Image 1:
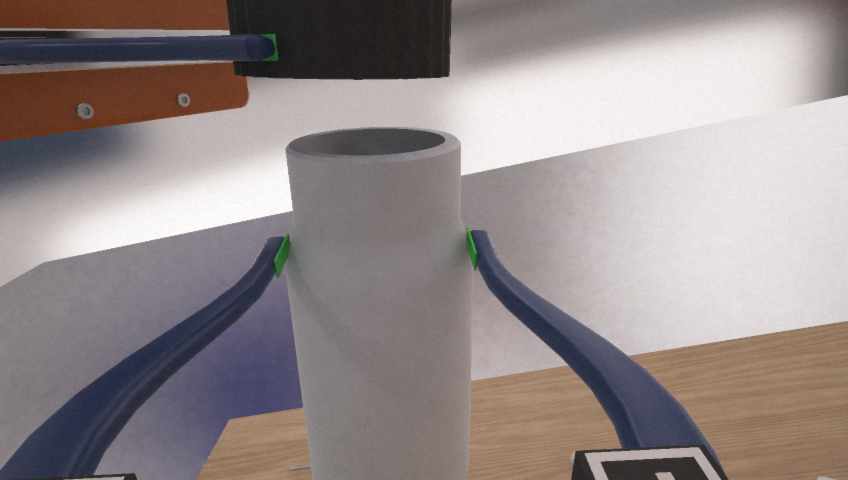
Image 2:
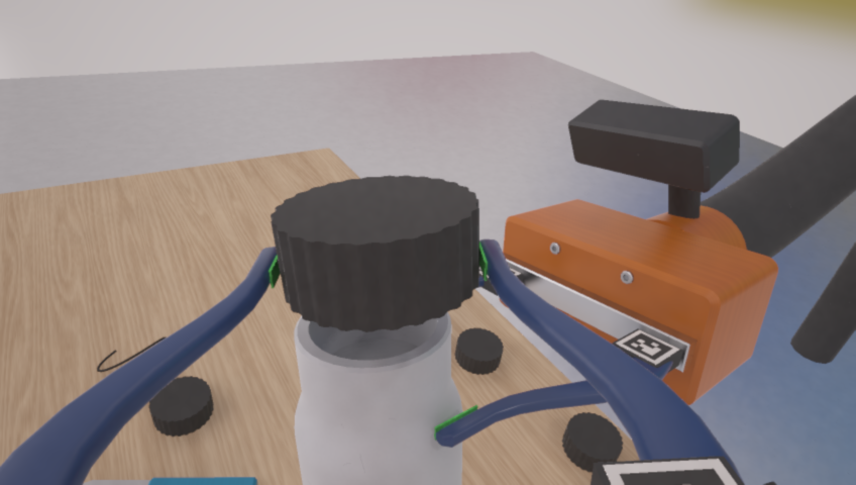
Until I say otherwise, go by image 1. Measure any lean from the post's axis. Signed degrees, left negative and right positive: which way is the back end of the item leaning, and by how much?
+2°
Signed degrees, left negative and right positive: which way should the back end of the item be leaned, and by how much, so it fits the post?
-2°
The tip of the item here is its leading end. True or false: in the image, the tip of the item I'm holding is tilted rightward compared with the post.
False
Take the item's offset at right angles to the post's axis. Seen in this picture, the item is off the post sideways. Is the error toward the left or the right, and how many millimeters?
Toward the left, 6.1 mm
